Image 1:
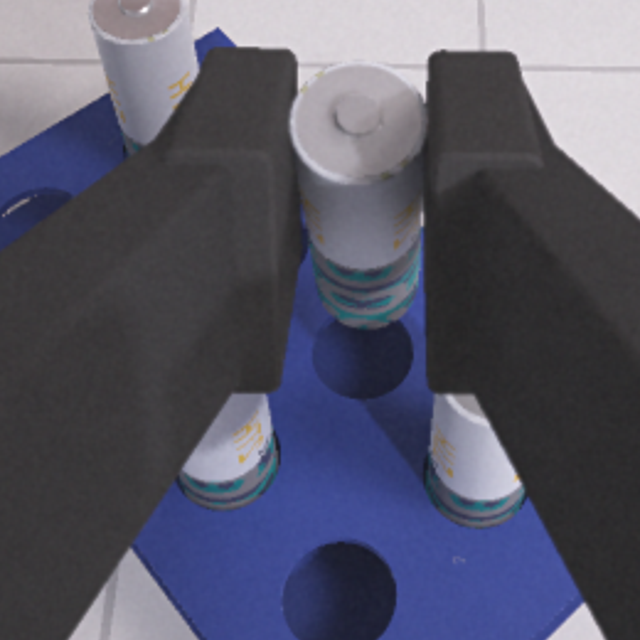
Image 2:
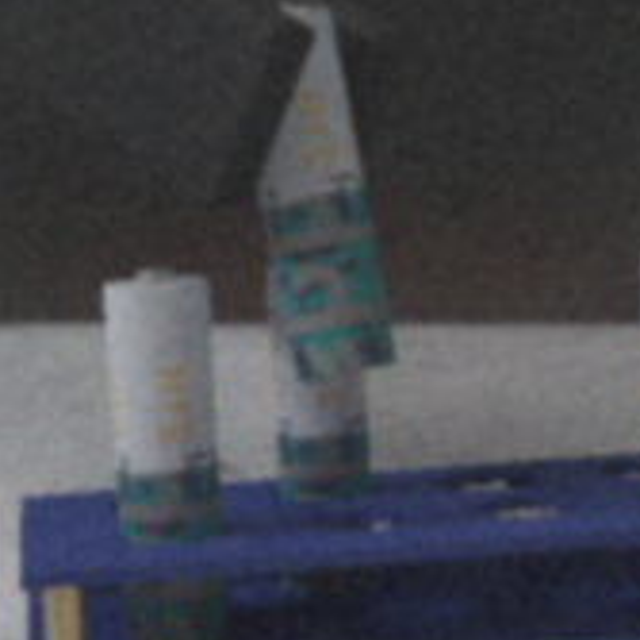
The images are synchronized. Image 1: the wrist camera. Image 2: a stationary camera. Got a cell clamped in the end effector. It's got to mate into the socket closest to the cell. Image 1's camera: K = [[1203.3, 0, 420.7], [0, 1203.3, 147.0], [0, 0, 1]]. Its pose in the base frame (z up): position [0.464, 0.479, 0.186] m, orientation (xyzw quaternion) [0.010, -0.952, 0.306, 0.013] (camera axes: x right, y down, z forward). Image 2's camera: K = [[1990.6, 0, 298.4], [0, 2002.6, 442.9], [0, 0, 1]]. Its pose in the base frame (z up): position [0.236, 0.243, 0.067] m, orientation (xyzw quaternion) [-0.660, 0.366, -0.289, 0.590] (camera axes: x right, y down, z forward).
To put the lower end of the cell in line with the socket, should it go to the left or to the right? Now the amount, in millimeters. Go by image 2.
0 mm
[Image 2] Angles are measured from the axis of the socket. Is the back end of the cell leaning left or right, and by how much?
Left, 8°
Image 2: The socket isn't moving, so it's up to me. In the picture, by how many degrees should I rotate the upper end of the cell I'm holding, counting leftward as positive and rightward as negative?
-8°
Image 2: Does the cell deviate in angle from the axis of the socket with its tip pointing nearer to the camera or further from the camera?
nearer
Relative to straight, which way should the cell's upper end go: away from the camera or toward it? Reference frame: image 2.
Its upper end should go toward the camera.
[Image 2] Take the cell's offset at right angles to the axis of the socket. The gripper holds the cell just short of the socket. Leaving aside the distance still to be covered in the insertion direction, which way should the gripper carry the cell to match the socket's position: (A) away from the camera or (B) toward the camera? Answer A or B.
A
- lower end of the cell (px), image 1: (367, 280)
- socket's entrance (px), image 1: (362, 351)
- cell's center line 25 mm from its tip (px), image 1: (363, 212)
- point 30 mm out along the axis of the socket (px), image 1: (360, 251)
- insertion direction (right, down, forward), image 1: [-0.03, 0.58, 0.81]
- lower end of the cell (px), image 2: (347, 374)
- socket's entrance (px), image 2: (351, 519)
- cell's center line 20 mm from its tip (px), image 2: (319, 233)
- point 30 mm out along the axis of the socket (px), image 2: (341, 307)
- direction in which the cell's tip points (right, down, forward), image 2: [0.19, 0.98, 0.03]
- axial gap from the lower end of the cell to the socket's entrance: 21 mm
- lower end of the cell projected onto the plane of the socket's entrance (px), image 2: (354, 520)
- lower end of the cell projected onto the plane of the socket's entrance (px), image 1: (368, 346)
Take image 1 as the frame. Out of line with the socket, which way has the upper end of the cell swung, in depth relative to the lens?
Toward the lens
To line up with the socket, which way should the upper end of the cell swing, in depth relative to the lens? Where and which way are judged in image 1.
Away from the lens
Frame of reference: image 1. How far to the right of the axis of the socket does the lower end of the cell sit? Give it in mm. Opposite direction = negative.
1
